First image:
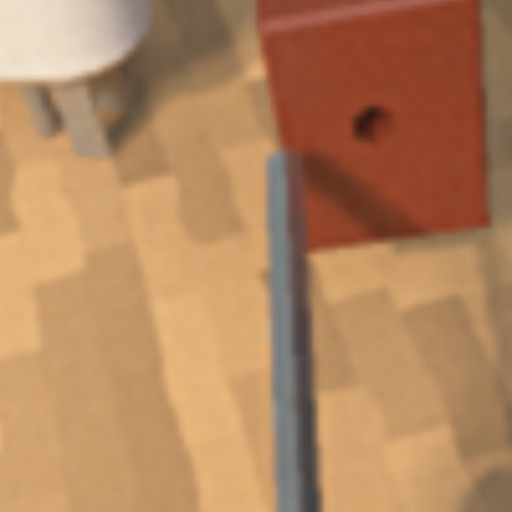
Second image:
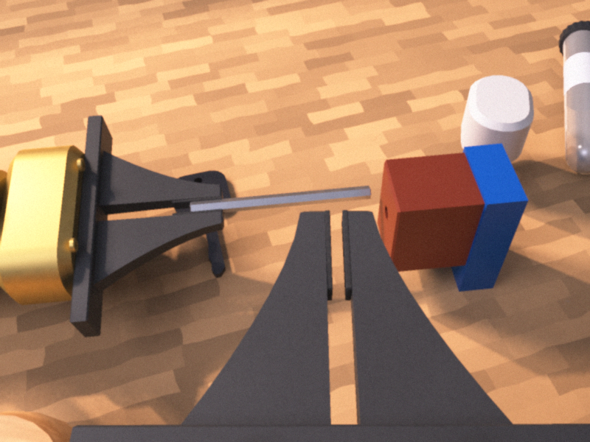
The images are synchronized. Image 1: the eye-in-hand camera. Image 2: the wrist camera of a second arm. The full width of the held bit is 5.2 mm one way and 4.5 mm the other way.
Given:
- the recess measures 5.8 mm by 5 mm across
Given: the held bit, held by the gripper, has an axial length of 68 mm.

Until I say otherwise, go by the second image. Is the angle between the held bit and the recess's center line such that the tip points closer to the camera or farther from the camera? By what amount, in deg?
0.0 degrees

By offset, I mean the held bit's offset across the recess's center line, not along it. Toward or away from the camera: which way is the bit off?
Away from the camera

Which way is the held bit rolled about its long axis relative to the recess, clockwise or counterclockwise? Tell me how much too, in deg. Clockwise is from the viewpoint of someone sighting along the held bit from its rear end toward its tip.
Unclear from this view: somewhere between 29.0 degrees clockwise and 2.0 degrees counterclockwise. A closer look or another angle would help.

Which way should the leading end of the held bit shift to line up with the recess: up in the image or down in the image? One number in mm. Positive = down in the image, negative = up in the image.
+8

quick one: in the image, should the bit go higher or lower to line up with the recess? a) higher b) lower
b
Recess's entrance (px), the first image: (373, 125)
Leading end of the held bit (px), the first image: (283, 163)
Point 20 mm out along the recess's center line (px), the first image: (385, 236)
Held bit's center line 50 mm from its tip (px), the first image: (297, 487)
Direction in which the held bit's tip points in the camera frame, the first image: [0.00, -0.82, 0.57]
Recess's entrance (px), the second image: (386, 212)
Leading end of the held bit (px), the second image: (370, 192)
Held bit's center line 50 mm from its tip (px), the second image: (239, 204)
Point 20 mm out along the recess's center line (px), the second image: (332, 217)
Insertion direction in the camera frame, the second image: [0.99, -0.09, 0.04]
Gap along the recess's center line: 4 mm
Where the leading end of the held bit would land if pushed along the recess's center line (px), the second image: (380, 191)
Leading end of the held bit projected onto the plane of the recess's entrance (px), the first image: (282, 142)
